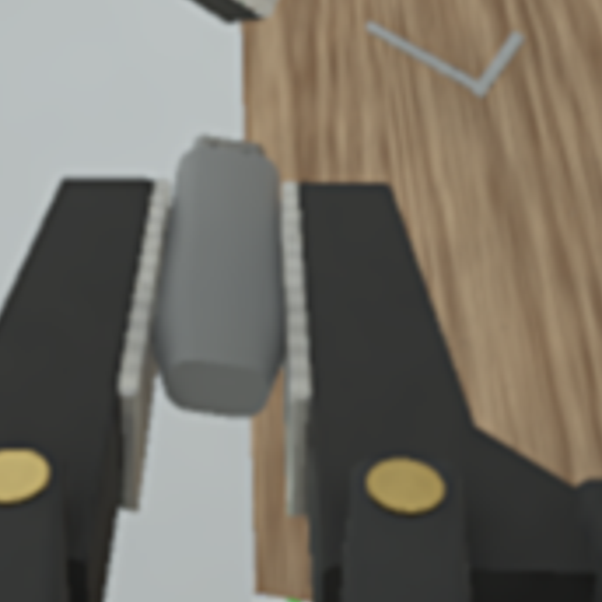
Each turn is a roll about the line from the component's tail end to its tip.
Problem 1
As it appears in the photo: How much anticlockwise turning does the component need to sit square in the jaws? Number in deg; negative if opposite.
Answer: 8.4
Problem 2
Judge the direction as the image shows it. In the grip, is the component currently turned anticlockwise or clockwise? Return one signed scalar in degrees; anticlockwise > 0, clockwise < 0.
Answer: -8.4
